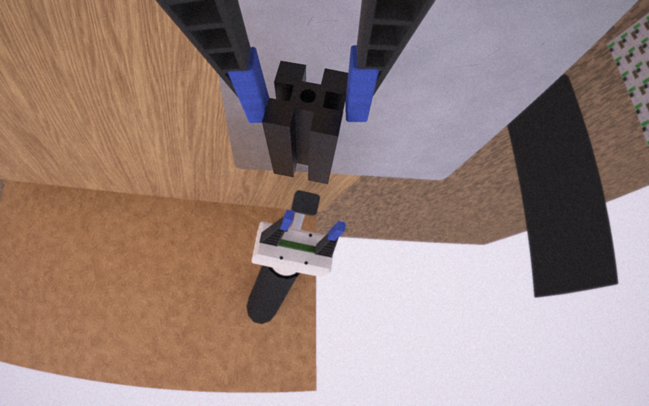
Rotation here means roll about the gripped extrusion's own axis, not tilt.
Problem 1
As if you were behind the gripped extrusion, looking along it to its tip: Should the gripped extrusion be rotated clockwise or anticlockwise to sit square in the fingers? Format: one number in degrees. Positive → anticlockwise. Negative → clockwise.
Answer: 11

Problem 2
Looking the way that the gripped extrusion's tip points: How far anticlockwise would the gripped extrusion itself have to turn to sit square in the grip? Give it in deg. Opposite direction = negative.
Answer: 11

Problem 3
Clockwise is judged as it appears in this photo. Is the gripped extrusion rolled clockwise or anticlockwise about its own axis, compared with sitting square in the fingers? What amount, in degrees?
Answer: 11° clockwise

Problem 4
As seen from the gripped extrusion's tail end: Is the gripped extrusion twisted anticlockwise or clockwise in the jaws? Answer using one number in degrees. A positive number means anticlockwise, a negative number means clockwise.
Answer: -11
